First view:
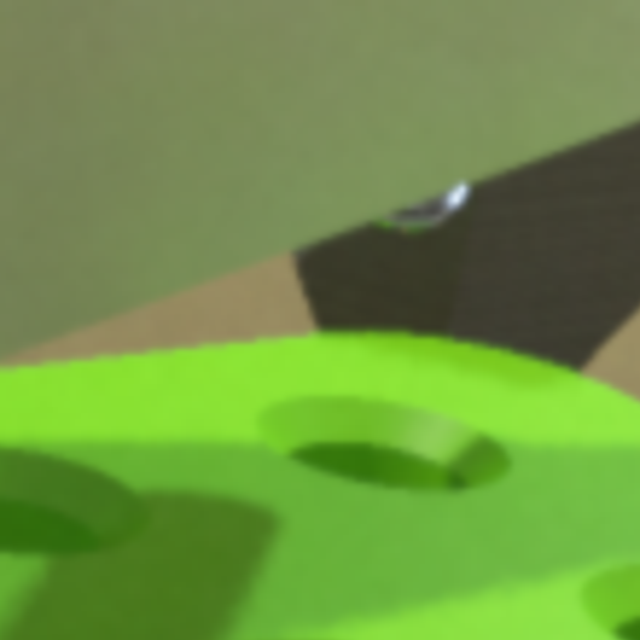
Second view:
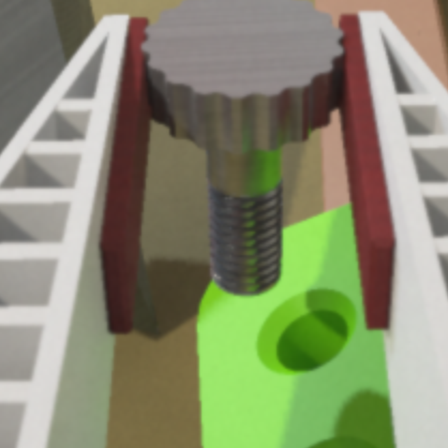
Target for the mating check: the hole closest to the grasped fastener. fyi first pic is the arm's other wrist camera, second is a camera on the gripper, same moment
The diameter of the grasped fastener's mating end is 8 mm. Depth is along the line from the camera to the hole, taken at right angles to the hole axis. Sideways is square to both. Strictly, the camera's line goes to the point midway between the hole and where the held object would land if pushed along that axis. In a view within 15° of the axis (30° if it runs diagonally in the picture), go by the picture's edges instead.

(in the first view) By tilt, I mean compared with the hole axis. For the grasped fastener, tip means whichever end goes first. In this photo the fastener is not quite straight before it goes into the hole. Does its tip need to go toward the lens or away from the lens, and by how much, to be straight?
Toward the lens, 18°
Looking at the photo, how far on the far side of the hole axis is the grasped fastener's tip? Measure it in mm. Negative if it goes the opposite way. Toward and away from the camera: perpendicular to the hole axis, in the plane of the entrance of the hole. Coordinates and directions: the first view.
-0.4
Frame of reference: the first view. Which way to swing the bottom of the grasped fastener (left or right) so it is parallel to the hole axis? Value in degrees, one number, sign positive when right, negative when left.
15
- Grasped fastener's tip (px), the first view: (376, 178)
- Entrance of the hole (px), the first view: (384, 441)
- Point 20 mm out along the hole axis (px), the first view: (465, 50)
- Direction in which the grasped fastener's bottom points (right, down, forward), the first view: [-0.49, 0.77, 0.40]
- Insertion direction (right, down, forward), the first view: [-0.22, 0.96, 0.15]
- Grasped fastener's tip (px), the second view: (246, 273)
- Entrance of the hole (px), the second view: (306, 330)
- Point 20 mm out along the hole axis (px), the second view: (233, 209)
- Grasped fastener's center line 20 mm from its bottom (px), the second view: (244, 124)
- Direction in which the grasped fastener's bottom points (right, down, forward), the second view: [0.02, 0.83, 0.55]
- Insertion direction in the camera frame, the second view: [0.42, 0.76, 0.50]
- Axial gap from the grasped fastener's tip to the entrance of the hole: 13.1 mm
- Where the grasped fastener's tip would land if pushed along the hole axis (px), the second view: (293, 350)
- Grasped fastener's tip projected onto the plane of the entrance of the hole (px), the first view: (324, 434)
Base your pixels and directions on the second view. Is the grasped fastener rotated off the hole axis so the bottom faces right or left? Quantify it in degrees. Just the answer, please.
22° left
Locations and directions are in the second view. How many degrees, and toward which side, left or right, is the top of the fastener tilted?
22 degrees, right
